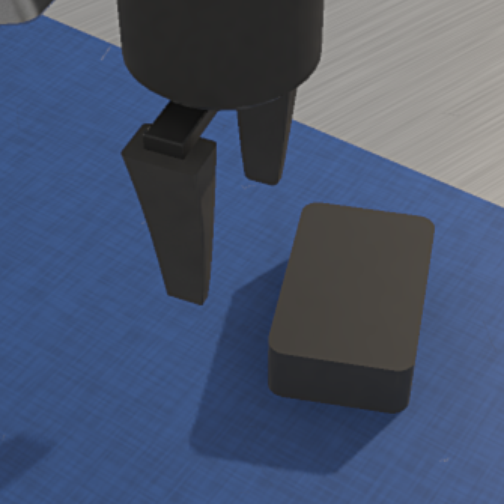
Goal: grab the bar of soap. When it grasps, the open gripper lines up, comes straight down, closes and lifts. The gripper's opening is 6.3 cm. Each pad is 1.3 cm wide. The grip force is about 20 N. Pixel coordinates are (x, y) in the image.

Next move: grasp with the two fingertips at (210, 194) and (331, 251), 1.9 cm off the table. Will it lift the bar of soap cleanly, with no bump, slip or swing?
No.
